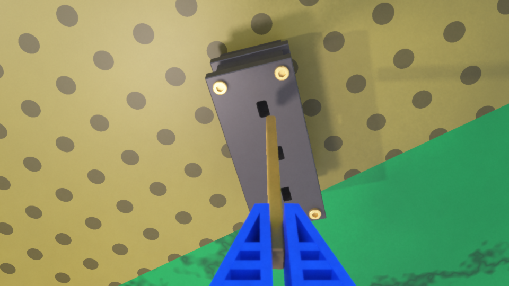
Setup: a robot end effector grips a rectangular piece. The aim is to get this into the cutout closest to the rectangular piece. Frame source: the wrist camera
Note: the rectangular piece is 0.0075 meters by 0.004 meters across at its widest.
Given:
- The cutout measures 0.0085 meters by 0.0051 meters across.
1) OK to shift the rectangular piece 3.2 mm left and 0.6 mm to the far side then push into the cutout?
No. Roll the rectangular piece 14 degrees counterclockwise, as seen from its back end. Then make that move, and slide it straight in.
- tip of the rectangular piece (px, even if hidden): (270, 123)
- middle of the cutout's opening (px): (263, 109)
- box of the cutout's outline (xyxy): [256, 100, 269, 117]
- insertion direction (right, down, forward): [0.01, -0.50, 0.87]
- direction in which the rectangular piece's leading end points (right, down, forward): [0.01, -0.50, 0.87]
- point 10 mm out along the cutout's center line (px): (263, 118)
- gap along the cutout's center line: 15.9 mm
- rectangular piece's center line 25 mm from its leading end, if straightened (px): (272, 153)
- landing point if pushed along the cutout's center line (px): (269, 107)
